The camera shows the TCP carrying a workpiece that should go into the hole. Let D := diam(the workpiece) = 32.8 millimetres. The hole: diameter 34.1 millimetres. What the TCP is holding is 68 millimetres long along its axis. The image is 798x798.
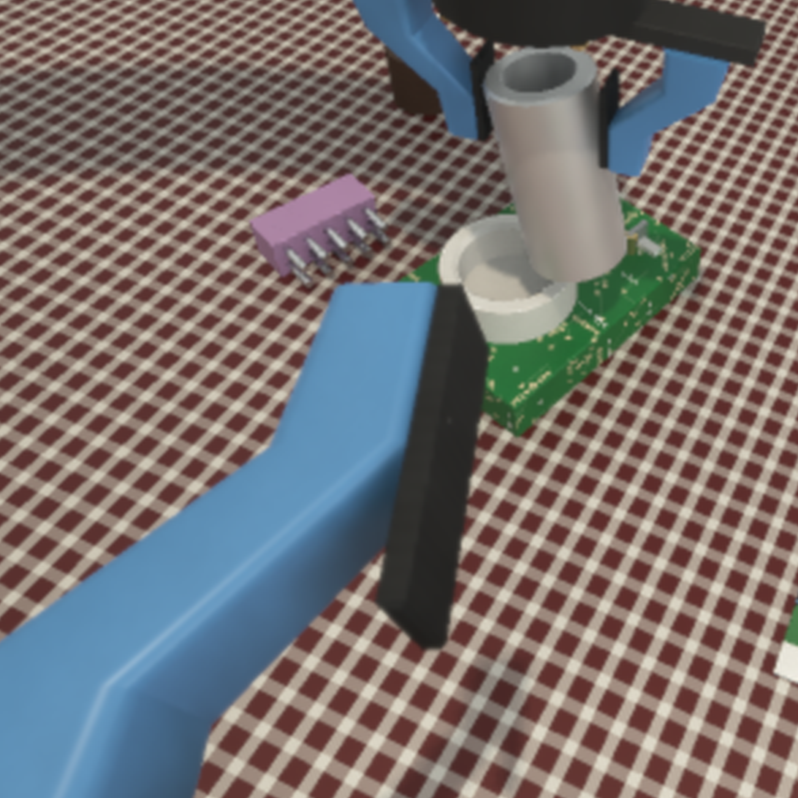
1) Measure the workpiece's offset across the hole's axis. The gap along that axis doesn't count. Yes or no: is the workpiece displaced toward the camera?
Yes
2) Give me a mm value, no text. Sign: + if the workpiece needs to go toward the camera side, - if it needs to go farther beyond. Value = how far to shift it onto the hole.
-9
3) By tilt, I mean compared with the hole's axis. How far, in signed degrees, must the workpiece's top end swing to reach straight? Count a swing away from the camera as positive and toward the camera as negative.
-6°
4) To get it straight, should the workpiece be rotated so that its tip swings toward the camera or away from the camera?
Away from the camera
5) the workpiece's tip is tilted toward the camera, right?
yes
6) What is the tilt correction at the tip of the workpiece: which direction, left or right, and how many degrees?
Left, 8°
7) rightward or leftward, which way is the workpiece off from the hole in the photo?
rightward
